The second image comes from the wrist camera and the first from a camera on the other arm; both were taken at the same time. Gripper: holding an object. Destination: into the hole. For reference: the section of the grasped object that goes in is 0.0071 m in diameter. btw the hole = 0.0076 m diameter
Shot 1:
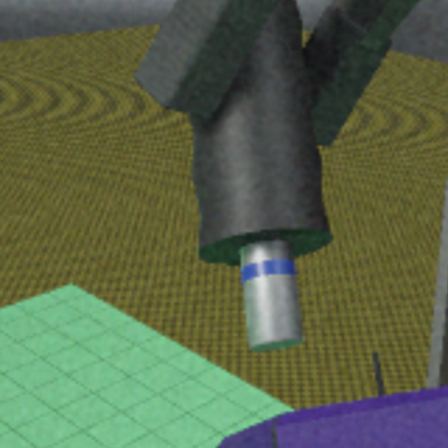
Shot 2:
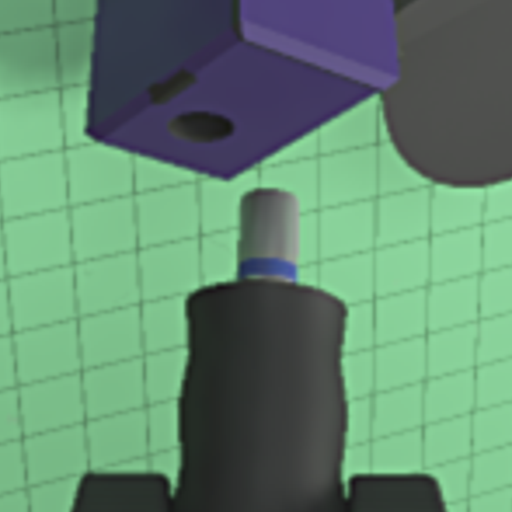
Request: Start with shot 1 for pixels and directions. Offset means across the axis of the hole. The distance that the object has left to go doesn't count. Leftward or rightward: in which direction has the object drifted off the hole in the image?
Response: Leftward

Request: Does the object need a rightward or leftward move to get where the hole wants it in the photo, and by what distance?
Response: Rightward, 5.6 mm

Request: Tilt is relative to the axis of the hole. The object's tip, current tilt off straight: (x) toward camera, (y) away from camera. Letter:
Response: x

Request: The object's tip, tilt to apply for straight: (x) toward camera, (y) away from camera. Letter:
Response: y

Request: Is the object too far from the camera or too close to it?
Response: Too close to the camera, by 6.2 mm.

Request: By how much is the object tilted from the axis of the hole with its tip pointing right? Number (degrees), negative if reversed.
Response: -2
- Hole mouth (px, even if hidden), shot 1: (330, 414)
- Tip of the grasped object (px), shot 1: (276, 345)
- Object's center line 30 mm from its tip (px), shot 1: (252, 128)
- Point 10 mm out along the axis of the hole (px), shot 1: (318, 336)
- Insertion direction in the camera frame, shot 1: [0.17, 0.89, -0.43]
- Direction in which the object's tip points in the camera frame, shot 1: [0.14, 0.88, -0.46]
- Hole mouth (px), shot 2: (201, 127)
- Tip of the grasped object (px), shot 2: (269, 199)
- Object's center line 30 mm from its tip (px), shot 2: (260, 477)
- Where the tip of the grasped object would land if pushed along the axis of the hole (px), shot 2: (268, 129)
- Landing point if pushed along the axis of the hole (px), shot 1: (286, 420)
